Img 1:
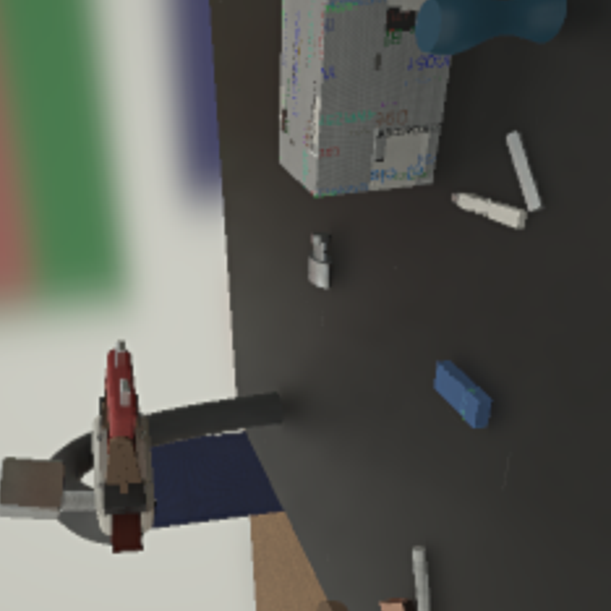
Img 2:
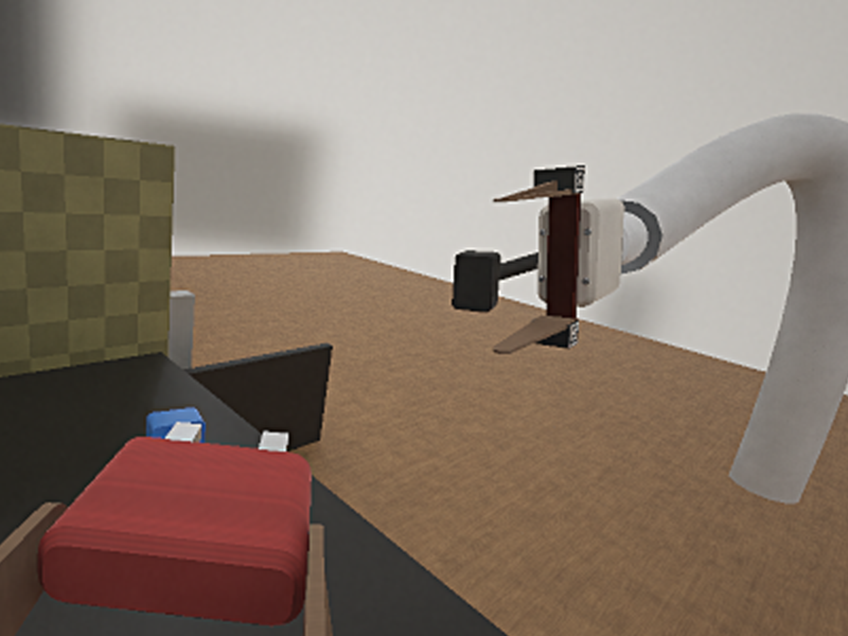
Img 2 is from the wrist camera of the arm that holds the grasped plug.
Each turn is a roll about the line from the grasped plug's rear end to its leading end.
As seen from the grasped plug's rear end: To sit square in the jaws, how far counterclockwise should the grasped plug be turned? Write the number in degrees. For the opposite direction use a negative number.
2
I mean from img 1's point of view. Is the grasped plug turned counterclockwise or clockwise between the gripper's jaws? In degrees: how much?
counterclockwise, 2 deg
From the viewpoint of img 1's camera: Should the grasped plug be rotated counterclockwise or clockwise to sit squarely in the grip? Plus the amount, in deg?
clockwise, 2 deg
